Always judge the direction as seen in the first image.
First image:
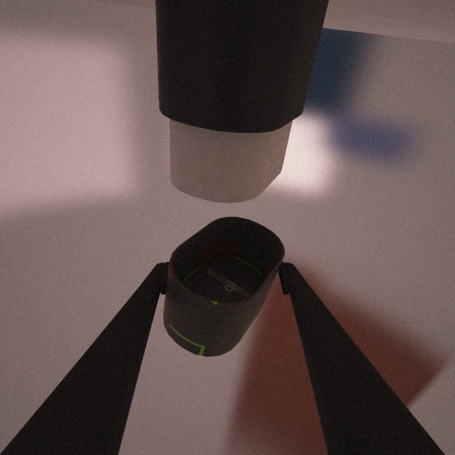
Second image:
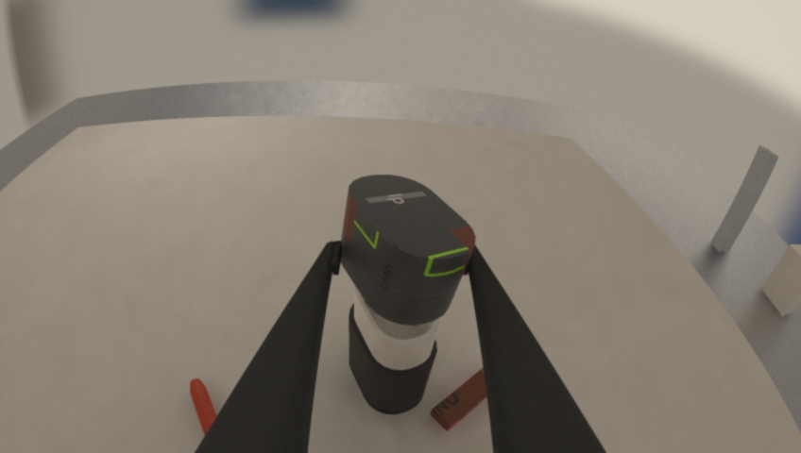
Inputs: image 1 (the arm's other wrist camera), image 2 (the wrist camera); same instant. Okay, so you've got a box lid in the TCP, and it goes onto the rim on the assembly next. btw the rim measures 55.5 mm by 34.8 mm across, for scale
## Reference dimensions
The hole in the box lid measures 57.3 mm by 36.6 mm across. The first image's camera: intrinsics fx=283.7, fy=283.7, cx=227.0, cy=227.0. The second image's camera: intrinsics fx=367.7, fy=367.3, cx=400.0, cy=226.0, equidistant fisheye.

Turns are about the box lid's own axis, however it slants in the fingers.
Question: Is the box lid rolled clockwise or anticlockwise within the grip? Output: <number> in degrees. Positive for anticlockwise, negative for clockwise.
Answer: -31
